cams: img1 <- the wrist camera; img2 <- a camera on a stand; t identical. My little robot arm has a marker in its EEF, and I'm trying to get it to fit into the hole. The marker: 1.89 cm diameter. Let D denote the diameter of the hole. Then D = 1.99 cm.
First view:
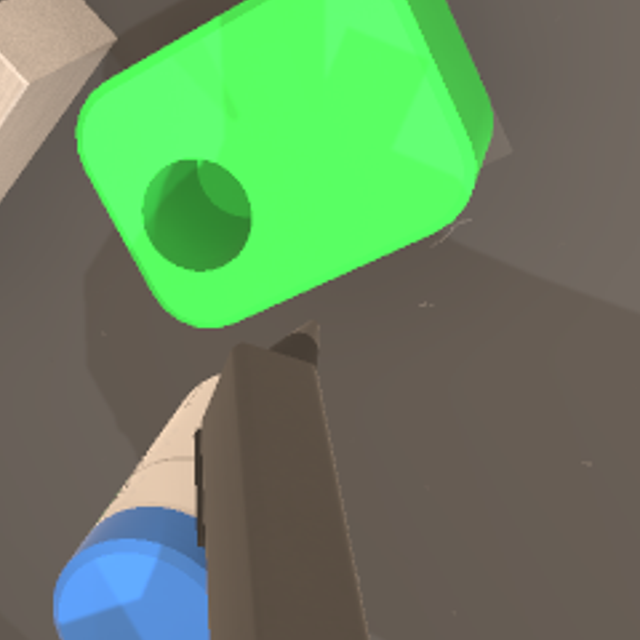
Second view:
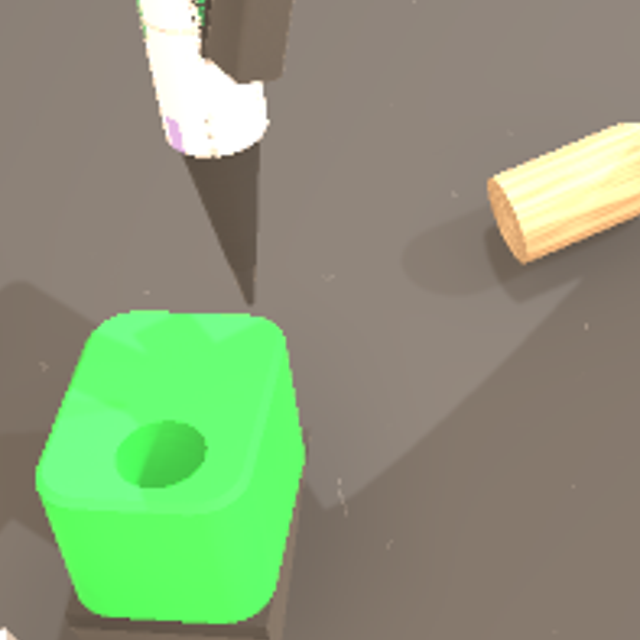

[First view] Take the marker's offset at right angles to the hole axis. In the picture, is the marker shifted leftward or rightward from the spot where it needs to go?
It's shifted rightward.
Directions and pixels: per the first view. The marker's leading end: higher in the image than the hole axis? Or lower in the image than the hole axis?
Lower
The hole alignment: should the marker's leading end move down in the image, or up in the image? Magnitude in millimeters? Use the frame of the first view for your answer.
Up, 7.8 mm
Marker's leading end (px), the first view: (313, 325)
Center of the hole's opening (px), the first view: (196, 215)
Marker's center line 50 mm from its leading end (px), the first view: (234, 463)
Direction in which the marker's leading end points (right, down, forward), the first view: [0.28, -0.45, 0.85]
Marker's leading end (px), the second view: (250, 303)
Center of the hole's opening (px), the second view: (161, 454)
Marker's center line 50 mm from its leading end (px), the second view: (211, 96)
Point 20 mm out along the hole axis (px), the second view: (142, 387)
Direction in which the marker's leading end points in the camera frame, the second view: [0.08, 0.68, 0.73]
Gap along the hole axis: 27.1 mm
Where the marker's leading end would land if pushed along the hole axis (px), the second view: (267, 395)
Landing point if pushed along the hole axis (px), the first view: (343, 272)
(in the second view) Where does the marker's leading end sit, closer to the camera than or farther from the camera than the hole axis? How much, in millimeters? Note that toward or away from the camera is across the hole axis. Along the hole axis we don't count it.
Farther, 10.5 mm
